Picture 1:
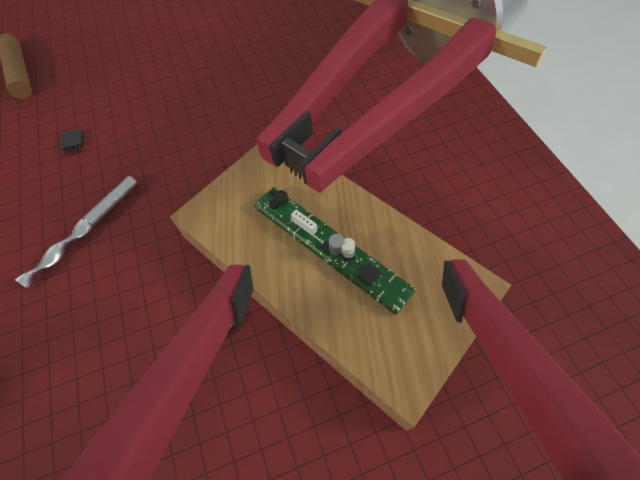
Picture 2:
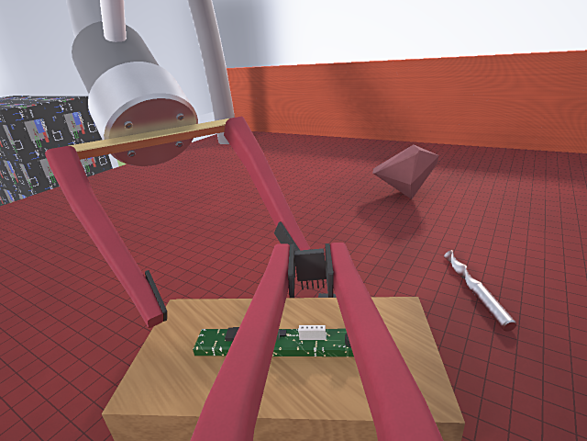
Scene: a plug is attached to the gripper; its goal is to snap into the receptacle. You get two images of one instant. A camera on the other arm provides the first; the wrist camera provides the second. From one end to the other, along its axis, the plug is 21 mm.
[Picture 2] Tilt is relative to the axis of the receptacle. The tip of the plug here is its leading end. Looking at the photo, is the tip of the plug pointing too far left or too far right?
It's pointing too far right.
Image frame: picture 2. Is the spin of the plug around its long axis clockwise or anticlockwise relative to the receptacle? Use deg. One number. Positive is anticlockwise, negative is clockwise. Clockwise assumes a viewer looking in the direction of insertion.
2.8
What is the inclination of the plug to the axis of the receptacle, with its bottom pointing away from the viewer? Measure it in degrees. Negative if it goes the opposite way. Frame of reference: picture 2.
-0.1
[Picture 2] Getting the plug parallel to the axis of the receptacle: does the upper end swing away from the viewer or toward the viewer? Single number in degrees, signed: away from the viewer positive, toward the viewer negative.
-0.1
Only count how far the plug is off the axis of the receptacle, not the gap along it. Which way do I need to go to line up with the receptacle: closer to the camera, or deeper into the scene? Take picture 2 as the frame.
Deeper into the scene.
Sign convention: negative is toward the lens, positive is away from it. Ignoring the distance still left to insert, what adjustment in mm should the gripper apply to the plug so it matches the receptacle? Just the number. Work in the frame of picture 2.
3.7
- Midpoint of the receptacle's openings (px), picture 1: (303, 218)
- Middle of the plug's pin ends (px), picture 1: (300, 178)
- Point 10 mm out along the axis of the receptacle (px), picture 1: (301, 207)
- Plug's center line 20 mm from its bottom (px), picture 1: (297, 148)
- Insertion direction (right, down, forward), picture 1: [0.03, 0.49, 0.87]
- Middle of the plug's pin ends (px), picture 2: (313, 288)
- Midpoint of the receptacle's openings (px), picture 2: (312, 327)
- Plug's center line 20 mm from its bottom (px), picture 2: (309, 253)
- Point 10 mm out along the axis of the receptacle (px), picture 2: (311, 312)
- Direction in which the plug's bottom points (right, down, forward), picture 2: [0.12, 0.89, 0.44]
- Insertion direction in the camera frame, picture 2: [0.08, 0.89, 0.44]
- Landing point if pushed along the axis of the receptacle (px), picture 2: (315, 332)
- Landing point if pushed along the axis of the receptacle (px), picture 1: (305, 212)
